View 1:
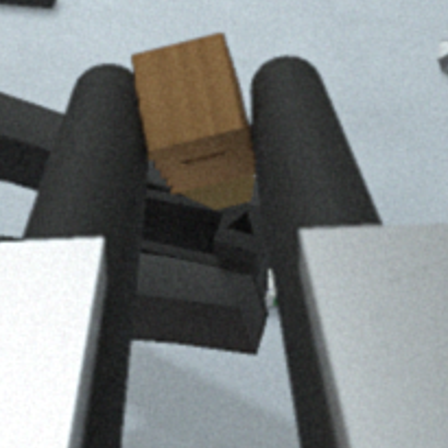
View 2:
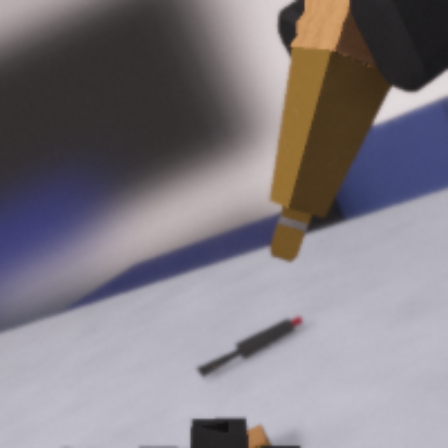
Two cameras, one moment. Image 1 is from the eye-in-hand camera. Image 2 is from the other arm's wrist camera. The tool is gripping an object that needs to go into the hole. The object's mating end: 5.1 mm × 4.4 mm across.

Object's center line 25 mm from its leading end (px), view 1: [215, 154]
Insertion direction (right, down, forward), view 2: [0.01, 0.98, 0.18]
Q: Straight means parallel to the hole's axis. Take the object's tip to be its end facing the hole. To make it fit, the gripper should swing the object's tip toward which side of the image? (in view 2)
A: Right
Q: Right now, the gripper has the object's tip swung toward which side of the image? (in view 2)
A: Left
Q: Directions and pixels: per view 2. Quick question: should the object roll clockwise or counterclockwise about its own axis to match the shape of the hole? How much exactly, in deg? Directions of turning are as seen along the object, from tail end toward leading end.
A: 29 deg clockwise
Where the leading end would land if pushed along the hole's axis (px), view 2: [279, 422]
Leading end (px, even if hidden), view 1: [234, 196]
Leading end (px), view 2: [280, 258]
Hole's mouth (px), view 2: [219, 426]
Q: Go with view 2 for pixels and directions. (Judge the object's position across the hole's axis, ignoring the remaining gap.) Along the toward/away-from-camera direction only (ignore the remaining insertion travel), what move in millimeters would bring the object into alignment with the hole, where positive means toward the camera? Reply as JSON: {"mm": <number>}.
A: {"mm": 2.6}
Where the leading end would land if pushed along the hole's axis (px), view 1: [236, 275]
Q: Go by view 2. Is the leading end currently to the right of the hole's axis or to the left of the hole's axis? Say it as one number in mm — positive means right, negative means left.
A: +10.9
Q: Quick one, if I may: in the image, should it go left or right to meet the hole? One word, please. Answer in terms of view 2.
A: left
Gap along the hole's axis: 29.8 mm
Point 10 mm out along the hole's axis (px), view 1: [242, 199]
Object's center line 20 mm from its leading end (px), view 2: [316, 146]
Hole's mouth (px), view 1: [242, 224]
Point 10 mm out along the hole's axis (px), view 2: [218, 372]
